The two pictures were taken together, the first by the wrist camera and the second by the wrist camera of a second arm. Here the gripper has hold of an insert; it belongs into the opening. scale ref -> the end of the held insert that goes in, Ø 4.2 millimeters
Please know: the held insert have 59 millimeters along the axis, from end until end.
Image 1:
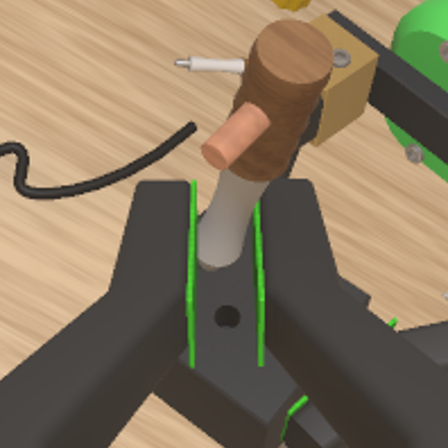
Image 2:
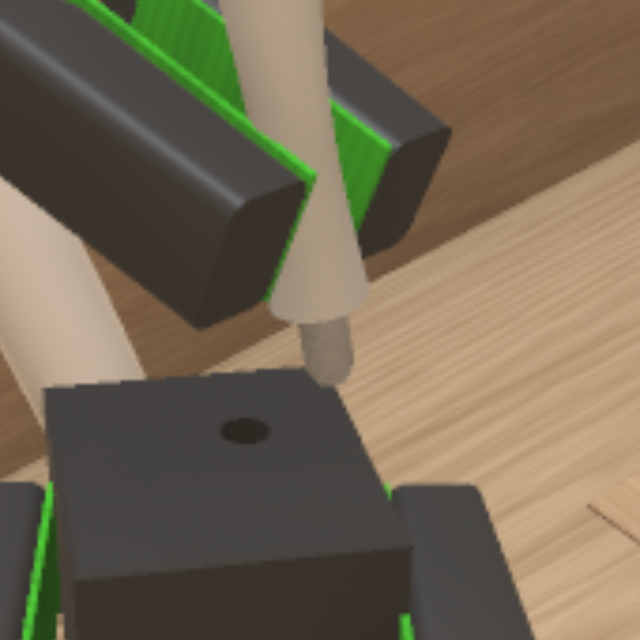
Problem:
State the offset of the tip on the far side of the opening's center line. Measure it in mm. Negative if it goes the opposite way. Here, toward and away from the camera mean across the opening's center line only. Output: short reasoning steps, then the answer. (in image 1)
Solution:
Image 1: tip at (208, 262), opening at (227, 317)
Image 2: tip at (332, 378), opening at (245, 431)
Let g be the gap along the axis, d the offset away from image 1's camera, and s the offset to the right in image 1
s ≈ -3.8 mm
In image 1 it looks 8.8 mm out along the axis: 0.47 g + 0.88 d + 0.02 s = 8.8
In image 2 it looks 4.6 mm out along the axis: 0.86 g - 0.35 d - 0.36 s = 4.6
Solving: g = 6.5 mm, d = 6.6 mm
=> 6.6
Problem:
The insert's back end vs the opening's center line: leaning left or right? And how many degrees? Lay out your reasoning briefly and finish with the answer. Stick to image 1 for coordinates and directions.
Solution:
Tip at (208, 262)
50 mm back along its center line: (277, 94)
If it were straight, that would be at (219, 55)
The difference has a component of 60.8 px right
At about 8.07 px/mm, that's 60.8 / 8.07 = 7.5 mm
Its back end leans asin(7.5 / 50) = 9° that way, so its tip points left
=> Right, 9°
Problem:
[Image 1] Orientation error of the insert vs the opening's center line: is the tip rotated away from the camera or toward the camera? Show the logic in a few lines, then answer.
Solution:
If it were straight, the insert would be seen about 31° from end-on
It's seen about 26° from end-on
Its back end leans 31 - 26 = 5° toward the camera, so its tip points away from the camera
=> Away
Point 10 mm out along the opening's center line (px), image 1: (230, 287)
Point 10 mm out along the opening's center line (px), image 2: (246, 329)
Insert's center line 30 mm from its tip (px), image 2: (275, 31)
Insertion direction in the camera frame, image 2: [0.00, 0.83, 0.56]
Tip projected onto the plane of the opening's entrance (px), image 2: (329, 443)
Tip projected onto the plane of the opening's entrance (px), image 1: (208, 282)
